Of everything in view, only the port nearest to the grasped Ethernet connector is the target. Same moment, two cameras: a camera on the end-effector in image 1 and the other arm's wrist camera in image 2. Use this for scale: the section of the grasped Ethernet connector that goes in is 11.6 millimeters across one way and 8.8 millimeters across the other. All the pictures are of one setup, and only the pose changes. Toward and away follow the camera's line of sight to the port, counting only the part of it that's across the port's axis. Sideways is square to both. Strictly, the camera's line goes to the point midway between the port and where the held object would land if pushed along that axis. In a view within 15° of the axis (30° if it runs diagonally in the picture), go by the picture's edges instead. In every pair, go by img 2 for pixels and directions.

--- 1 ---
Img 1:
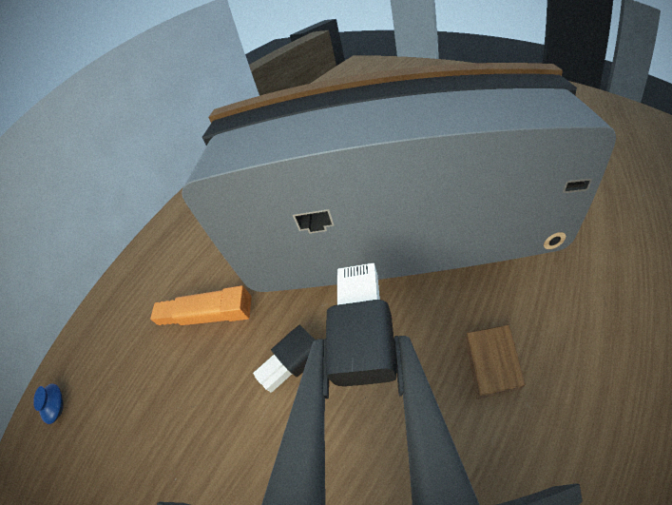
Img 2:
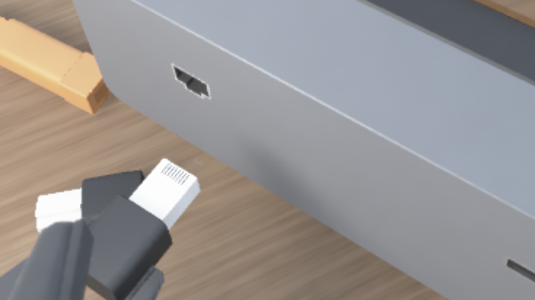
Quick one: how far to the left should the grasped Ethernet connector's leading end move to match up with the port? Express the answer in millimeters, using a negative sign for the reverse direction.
+15
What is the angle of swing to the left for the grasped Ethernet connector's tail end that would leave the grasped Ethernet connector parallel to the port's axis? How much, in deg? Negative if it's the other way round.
-1
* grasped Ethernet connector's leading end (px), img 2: (182, 173)
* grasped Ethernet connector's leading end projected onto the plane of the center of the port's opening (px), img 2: (233, 110)

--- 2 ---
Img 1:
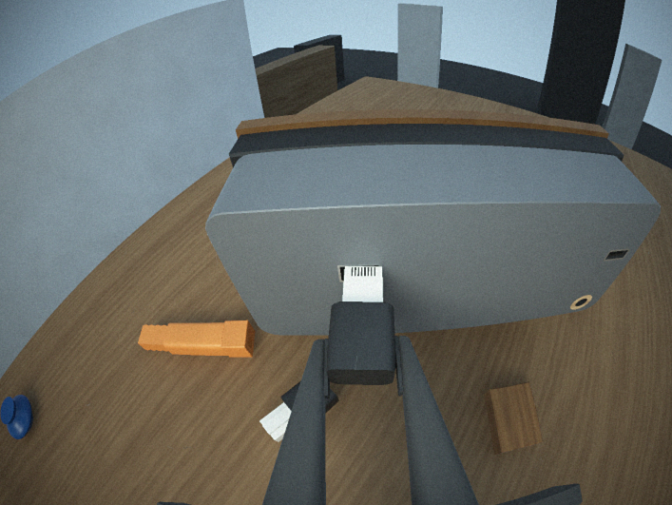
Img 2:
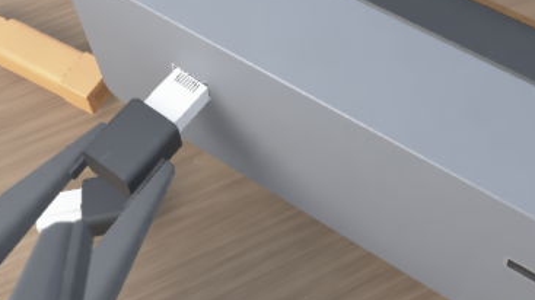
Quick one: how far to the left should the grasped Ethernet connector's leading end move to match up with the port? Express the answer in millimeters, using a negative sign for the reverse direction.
+1
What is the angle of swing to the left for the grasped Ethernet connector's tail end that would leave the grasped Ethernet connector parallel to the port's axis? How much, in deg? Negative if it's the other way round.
-2
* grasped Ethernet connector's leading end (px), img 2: (193, 83)
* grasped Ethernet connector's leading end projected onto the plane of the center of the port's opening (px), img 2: (194, 82)

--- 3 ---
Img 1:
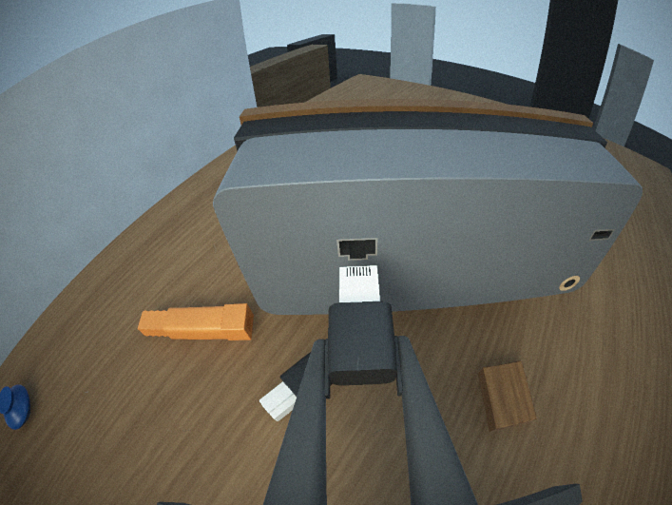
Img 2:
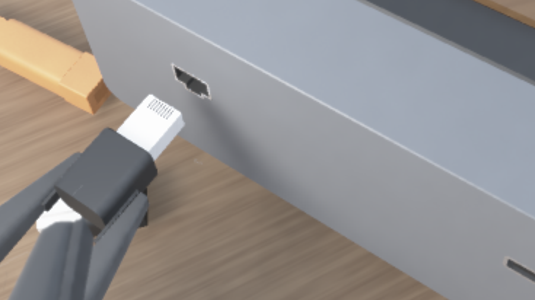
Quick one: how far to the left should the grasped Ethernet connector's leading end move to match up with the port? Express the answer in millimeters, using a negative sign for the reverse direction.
0
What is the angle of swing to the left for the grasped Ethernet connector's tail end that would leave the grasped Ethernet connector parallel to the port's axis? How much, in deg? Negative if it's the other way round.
0
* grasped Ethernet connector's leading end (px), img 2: (167, 109)
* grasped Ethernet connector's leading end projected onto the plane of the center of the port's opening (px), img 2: (191, 81)

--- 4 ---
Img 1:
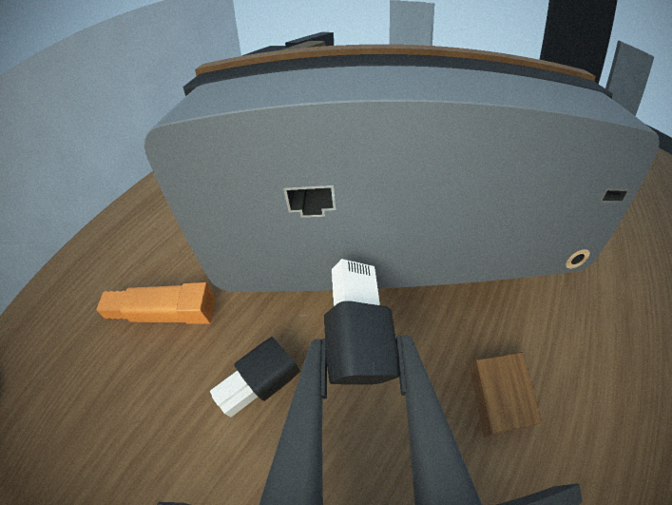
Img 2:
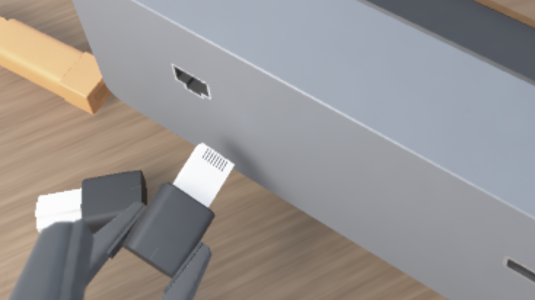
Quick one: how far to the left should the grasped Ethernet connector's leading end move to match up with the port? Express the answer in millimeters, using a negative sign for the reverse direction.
+20
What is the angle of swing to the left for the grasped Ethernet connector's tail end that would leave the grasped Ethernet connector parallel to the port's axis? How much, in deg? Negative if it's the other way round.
+7
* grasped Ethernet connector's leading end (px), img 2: (216, 154)
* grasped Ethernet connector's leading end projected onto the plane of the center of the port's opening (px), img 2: (229, 137)
